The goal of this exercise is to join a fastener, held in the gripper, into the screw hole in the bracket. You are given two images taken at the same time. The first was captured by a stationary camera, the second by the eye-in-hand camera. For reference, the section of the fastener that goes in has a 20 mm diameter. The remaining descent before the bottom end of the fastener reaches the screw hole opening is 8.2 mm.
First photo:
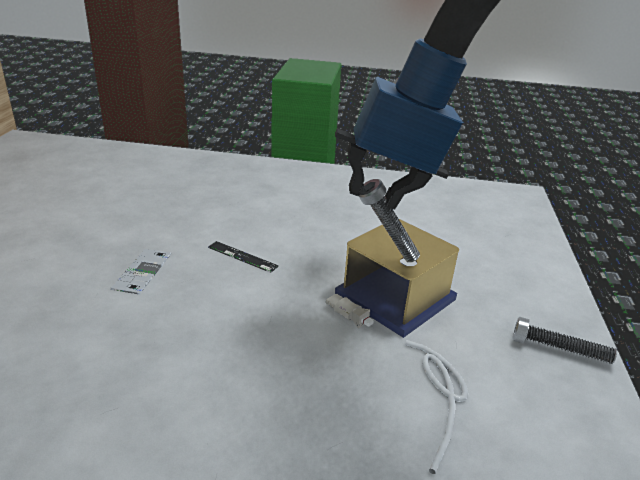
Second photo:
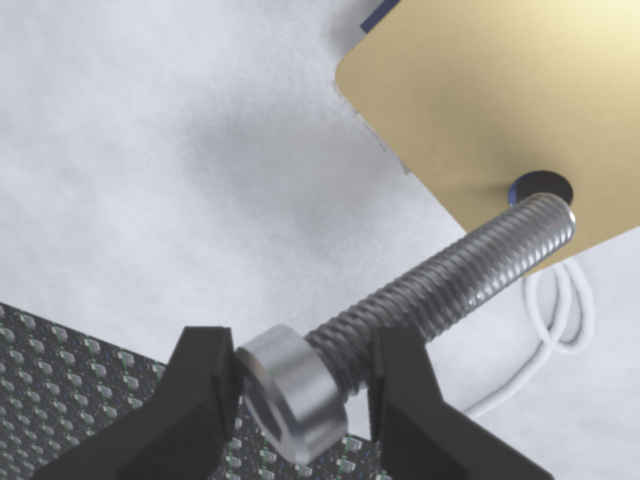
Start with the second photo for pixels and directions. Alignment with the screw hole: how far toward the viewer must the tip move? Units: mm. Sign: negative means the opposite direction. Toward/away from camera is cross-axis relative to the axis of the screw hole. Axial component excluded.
+3.7
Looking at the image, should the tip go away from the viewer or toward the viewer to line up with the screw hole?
Toward
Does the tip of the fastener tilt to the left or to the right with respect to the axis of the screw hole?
Right
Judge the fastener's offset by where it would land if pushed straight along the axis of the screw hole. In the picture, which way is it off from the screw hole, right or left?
right
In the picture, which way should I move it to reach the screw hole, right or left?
left
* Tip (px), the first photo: [412, 257]
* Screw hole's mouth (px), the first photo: [408, 261]
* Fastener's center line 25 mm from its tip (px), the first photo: [403, 242]
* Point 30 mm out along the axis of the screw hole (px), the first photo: [412, 240]
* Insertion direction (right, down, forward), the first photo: [-0.05, 0.85, 0.52]
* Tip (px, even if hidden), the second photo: [549, 218]
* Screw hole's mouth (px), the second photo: [539, 197]
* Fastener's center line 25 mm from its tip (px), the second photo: [501, 250]
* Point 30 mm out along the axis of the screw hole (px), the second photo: [540, 247]
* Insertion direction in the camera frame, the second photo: [0.32, -0.56, 0.76]
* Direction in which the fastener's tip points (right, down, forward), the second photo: [0.79, -0.41, 0.45]
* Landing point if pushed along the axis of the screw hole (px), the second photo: [548, 206]
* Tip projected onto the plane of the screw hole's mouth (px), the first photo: [411, 262]
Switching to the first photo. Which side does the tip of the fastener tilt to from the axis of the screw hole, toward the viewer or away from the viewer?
Away
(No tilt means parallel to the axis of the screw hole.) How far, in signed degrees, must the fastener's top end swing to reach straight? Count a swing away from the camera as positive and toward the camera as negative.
+12°
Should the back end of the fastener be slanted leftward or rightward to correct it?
It should be slanted rightward.
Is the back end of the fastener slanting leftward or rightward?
It slants leftward.
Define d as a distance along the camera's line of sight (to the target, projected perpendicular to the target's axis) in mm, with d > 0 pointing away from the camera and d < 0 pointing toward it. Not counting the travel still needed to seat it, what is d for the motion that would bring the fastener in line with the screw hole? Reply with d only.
2.0
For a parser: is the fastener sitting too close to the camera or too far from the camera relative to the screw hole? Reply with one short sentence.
It is too close to the camera.
